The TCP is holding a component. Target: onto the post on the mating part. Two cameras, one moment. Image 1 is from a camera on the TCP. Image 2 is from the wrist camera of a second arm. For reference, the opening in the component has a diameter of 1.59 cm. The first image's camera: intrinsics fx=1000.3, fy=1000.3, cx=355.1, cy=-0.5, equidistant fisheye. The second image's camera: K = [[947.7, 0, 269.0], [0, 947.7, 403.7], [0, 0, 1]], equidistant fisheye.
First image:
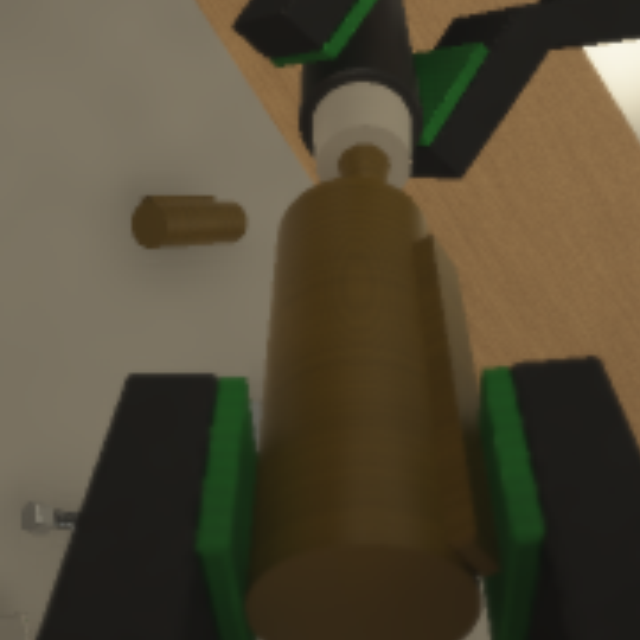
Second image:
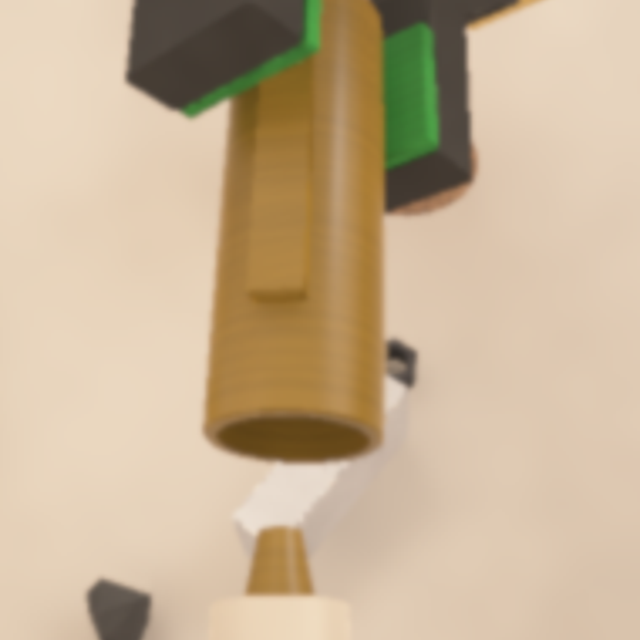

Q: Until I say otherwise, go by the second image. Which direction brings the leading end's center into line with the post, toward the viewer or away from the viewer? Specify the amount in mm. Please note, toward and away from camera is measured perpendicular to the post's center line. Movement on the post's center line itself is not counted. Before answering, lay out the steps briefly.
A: The second image: leading end at (293, 440), post at (280, 531)
The first image: leading end at (353, 240), post at (365, 196)
Let g be the gap along the axis, d the offset away from the second image's camera, and s the offset to the right in the second image
s ≈ 1.3 mm
In the second image it looks 9.3 mm out along the axis: 0.97 g - 0.23 d = 9.3
In the first image it looks -1.8 mm across the axis (right is positive): -0.77 d - 0.64 s = -1.8
Solving: g = 9.9 mm, d = 1.3 mm
Answer: 1.3 mm toward

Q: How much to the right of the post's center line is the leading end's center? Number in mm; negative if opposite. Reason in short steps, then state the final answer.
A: Leading end at (293, 440), post at (280, 531)
Gap along the axis ≈ 9.8 mm
Pushed straight on, it lands at (293, 534)
Its miss has a component of 13.1 px to the right
Scale that way ≈ 10.15 px/mm
Offset = 13.1 / 10.15 = 1.3 mm
Answer: 1.3

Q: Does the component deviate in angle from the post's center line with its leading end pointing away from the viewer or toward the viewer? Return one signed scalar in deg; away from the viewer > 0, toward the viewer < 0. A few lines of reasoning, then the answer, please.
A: Leading end at (293, 440)
30 mm back along its center line: (302, 190)
If it were straight, that would be at (292, 193)
The difference has a component of 3.9 px toward the viewer
At about 4.79 px/mm, that's 3.9 / 4.79 = 0.8 mm
Its tail end leans asin(0.8 / 30) = 2° that way, so its leading end points away from the viewer
Answer: 2

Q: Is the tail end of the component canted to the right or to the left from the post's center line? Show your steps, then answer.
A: Leading end at (293, 440)
30 mm back along its center line: (302, 190)
If it were straight, that would be at (292, 193)
The difference has a component of 10.7 px to the right
At about 8.68 px/mm, that's 10.7 / 8.68 = 1.2 mm
Its tail end leans asin(1.2 / 30) = 2° that way, so its leading end points to the left
Answer: right
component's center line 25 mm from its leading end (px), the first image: (357, 374)
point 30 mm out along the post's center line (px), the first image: (375, 351)
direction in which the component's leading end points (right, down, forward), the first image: [-0.02, -0.34, 0.94]
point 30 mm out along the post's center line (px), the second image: (280, 261)
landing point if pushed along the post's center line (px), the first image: (351, 196)
